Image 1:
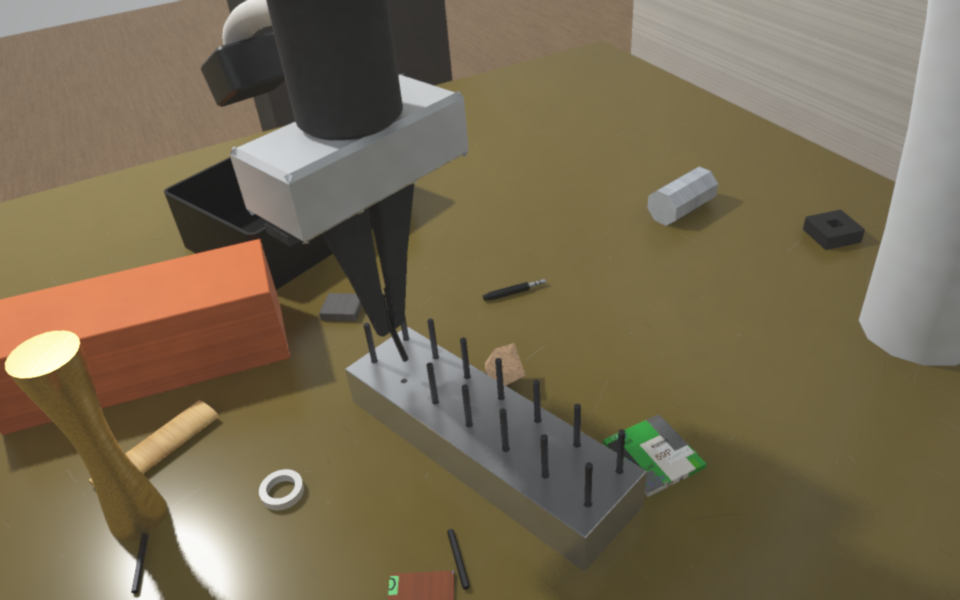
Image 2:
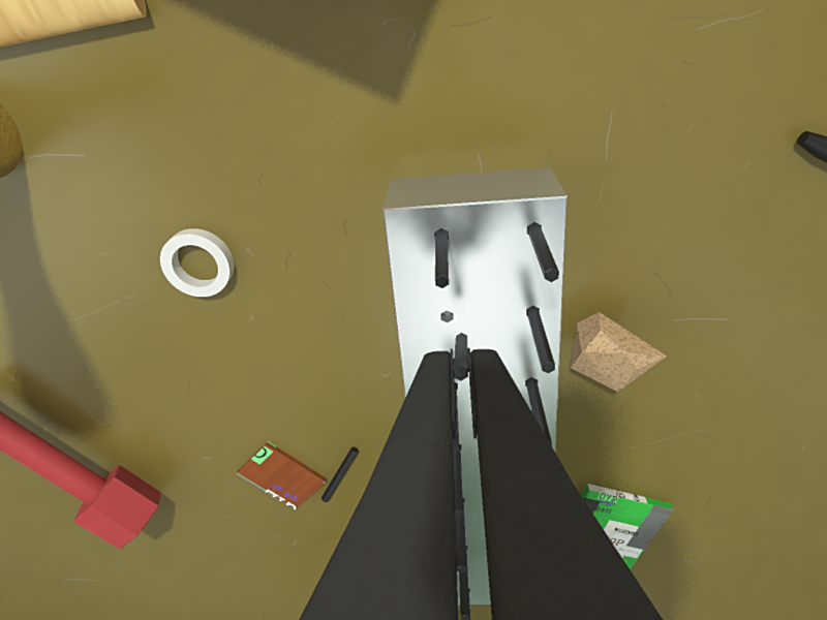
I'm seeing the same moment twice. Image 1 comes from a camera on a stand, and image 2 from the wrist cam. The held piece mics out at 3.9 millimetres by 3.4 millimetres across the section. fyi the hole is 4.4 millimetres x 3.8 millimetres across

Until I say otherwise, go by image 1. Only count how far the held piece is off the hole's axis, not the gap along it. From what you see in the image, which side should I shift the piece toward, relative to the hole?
The left
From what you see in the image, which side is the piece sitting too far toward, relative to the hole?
The right
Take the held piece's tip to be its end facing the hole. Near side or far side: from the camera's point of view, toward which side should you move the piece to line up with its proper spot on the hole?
Near side
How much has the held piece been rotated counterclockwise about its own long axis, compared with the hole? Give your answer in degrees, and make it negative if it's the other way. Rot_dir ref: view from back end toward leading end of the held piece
0
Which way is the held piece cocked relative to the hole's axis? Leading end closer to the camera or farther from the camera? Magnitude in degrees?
Closer, 15 degrees
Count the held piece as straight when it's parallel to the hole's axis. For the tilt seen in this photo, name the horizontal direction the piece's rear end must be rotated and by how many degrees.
Right, 12°
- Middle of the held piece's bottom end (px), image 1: (405, 360)
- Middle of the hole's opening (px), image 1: (403, 380)
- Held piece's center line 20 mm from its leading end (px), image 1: (393, 331)
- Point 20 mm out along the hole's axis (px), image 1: (399, 355)
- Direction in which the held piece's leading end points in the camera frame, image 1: [0.32, 0.85, 0.42]
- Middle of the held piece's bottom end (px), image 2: (461, 338)
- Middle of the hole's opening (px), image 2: (447, 316)
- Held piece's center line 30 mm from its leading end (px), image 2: (460, 368)
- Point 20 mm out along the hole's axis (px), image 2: (447, 352)
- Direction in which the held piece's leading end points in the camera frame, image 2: [0.09, -0.19, 0.98]
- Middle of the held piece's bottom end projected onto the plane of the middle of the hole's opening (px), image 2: (460, 315)
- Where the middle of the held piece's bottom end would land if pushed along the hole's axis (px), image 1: (408, 376)
